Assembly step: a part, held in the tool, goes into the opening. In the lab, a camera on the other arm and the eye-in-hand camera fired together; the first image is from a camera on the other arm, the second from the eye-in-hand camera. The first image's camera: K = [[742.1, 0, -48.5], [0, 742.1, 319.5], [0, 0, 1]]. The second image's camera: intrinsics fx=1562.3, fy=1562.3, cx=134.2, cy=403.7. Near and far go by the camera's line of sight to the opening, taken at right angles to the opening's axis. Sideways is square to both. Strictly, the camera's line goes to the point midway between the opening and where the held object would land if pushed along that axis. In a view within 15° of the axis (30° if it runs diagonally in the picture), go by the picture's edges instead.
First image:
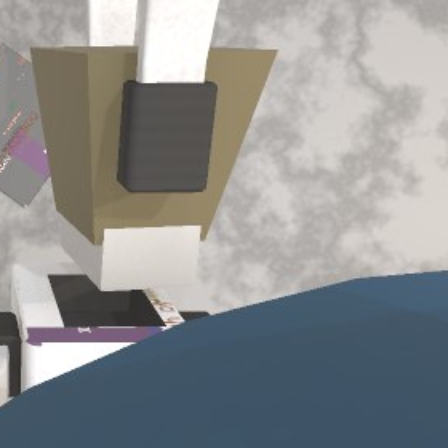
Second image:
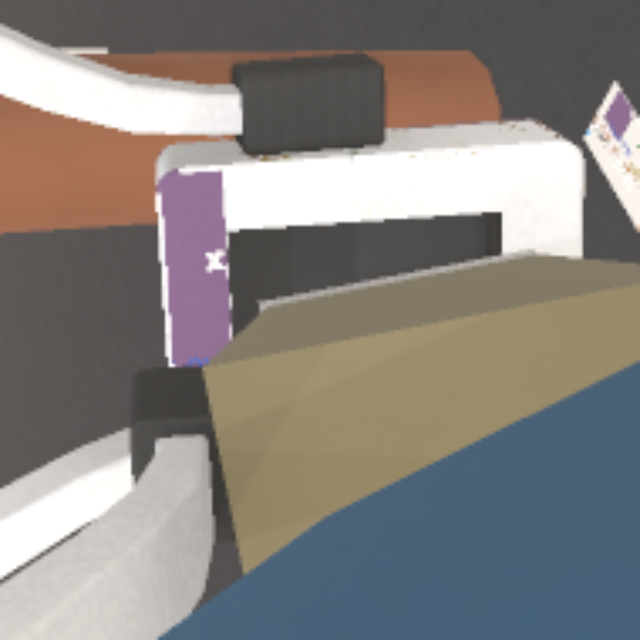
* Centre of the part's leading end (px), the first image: (121,266)
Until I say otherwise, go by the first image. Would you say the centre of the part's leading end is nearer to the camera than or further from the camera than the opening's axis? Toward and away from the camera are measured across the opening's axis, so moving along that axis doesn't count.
Further
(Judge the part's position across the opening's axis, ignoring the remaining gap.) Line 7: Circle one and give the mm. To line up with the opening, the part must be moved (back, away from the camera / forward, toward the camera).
Forward, toward the camera, 4.1 mm
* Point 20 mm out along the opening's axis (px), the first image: (107,193)
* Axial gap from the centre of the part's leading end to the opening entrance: 5.2 mm
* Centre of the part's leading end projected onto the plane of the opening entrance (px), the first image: (119,292)
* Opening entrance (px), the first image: (101,297)
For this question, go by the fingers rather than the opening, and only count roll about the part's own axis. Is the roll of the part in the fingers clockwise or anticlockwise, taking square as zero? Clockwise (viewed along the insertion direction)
Anticlockwise
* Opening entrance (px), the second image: (365,300)
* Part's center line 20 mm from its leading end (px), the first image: (128,161)
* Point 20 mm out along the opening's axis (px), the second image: (392,354)
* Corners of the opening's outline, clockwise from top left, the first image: (46,274), (131,273), (167,326), (64,326)
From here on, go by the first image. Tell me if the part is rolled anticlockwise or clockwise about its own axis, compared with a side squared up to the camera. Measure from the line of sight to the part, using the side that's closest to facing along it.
Anticlockwise
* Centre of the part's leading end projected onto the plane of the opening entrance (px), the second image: (396,334)
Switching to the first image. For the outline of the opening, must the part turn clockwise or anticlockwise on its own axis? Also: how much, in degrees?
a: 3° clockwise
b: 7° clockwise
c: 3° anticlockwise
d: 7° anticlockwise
b
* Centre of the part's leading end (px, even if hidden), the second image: (404,348)
